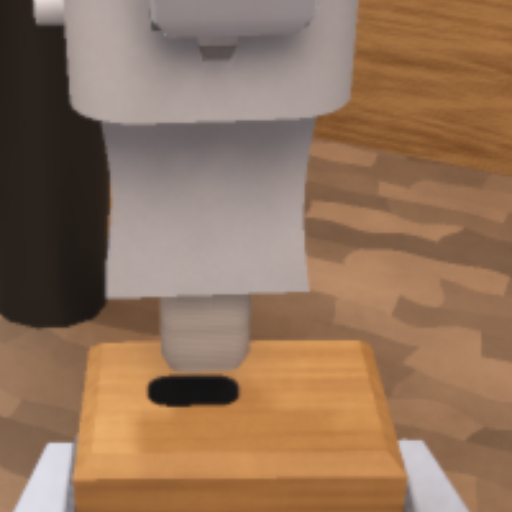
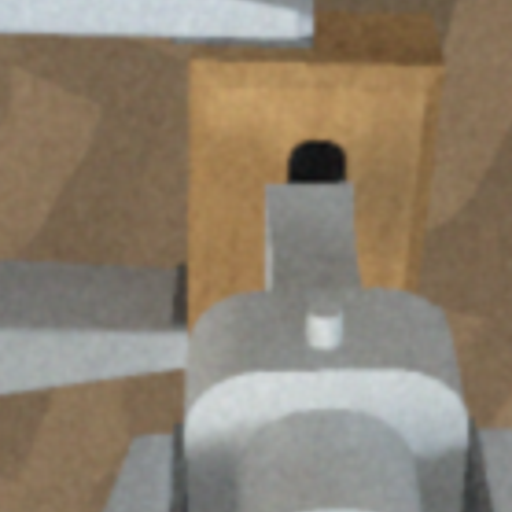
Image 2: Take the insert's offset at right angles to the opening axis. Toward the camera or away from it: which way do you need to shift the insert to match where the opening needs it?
Toward
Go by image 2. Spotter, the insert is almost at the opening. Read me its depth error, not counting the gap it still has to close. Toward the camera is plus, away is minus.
-1.2 mm
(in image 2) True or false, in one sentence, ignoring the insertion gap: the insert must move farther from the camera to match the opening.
False, it must not move farther from the camera.
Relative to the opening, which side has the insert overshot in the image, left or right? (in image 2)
Left
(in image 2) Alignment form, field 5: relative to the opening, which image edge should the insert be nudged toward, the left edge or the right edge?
Right edge
